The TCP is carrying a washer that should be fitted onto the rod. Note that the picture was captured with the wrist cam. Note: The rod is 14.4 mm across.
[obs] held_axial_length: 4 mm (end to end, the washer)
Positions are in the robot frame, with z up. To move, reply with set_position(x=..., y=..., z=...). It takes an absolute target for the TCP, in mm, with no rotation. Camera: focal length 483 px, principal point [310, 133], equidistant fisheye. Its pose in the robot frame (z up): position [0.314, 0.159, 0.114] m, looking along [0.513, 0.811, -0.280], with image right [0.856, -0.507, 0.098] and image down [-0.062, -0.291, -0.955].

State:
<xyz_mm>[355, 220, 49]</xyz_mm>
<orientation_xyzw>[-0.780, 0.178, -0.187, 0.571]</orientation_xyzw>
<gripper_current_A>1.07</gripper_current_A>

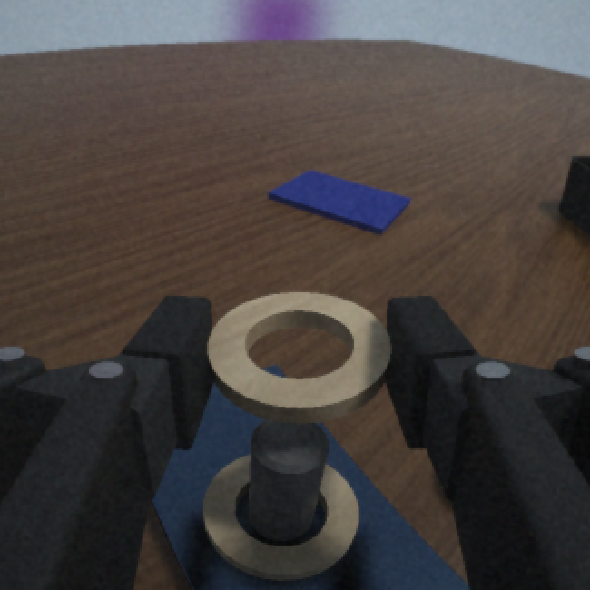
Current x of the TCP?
355
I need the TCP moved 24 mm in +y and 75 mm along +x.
set_position(x=430, y=244, z=49)
